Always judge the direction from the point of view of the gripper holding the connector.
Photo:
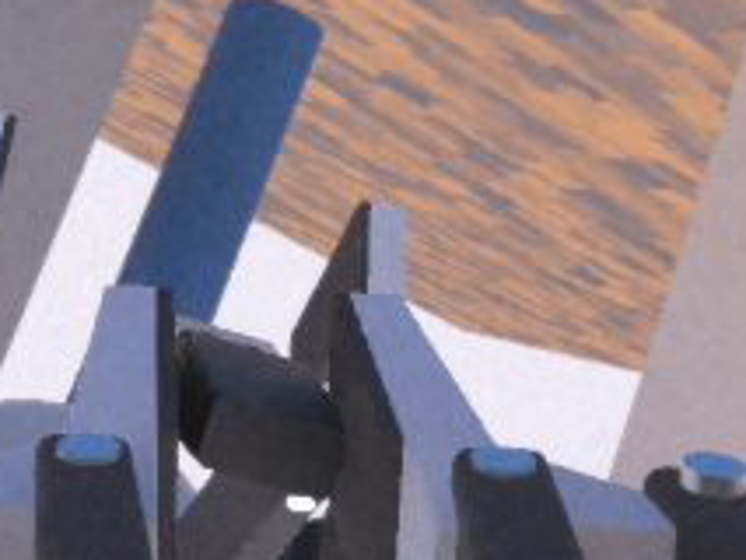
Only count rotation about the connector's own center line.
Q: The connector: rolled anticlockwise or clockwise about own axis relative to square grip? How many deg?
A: 16° clockwise

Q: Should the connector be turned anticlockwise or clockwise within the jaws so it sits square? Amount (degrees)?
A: 16° anticlockwise
